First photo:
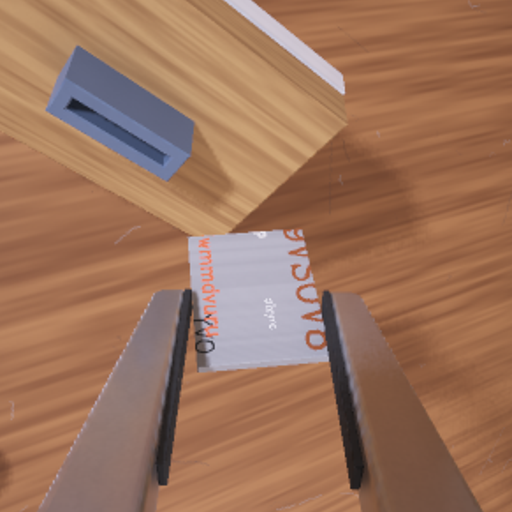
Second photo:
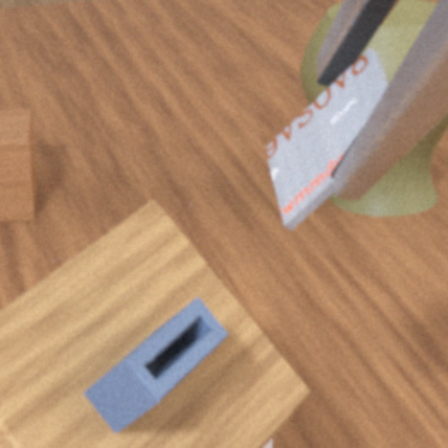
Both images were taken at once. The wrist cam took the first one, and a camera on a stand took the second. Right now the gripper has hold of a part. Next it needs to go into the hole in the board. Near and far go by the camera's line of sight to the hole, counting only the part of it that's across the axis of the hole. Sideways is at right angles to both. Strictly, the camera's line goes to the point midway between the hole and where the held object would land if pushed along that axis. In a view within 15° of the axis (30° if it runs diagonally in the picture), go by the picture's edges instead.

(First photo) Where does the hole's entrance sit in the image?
(119, 135)
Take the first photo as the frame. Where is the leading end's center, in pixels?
(244, 235)
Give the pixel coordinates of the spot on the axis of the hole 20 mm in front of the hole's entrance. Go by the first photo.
(106, 193)
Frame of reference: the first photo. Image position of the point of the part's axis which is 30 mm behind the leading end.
(262, 355)
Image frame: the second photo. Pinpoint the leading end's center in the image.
(277, 188)
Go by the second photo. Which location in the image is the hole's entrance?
(180, 346)
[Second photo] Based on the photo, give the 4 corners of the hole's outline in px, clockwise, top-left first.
(146, 366), (202, 315), (212, 327), (156, 379)
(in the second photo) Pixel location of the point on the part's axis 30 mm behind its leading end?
(379, 93)
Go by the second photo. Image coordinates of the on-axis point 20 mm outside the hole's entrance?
(246, 296)
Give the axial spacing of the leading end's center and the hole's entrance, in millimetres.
24.5 mm
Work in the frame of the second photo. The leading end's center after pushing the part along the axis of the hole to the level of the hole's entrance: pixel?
(200, 250)
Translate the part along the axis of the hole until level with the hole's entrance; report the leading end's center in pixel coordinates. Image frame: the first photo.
(245, 161)
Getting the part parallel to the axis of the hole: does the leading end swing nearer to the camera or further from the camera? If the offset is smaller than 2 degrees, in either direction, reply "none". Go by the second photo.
further
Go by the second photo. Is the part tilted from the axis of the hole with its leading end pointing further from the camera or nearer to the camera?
nearer
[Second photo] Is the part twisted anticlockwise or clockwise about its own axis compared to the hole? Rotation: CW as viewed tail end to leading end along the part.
anticlockwise
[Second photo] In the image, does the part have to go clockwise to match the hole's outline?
Yes.
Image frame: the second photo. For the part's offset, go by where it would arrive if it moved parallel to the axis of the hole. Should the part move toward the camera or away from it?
toward
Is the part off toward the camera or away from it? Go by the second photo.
away
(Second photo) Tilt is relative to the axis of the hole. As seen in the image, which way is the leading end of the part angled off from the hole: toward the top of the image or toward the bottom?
bottom
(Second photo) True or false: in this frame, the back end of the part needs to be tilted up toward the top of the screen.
False
